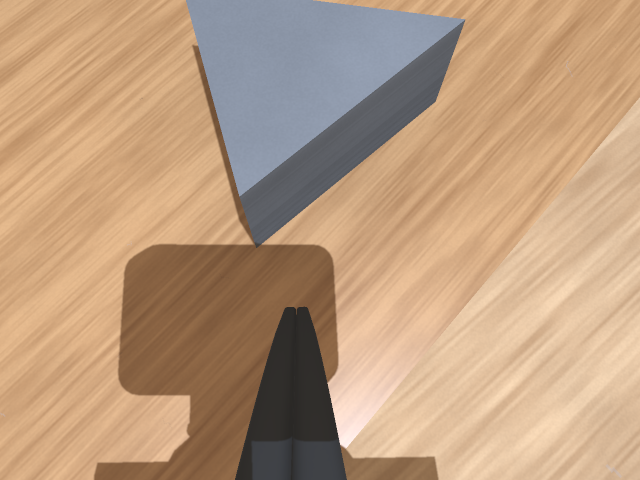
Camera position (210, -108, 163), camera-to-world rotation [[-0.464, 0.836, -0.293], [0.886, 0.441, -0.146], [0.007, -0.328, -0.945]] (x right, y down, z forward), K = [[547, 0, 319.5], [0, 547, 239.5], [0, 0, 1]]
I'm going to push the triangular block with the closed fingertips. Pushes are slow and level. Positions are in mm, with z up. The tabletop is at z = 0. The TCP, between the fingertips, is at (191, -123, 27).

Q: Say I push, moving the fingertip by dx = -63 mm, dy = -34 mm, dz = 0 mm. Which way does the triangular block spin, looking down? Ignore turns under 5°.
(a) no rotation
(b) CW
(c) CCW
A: b

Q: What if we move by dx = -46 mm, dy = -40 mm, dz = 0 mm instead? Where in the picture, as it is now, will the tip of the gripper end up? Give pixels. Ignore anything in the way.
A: (249, 121)

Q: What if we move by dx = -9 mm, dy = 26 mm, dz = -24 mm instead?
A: (393, 356)
